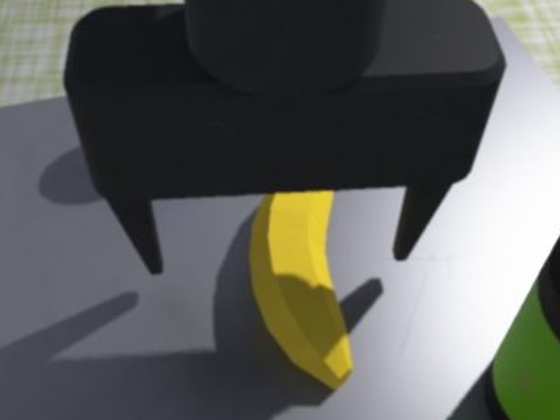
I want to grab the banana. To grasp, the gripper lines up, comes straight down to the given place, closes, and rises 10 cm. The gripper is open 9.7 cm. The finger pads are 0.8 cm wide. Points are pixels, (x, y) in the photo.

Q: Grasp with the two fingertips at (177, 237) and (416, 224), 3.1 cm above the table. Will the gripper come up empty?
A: Yes
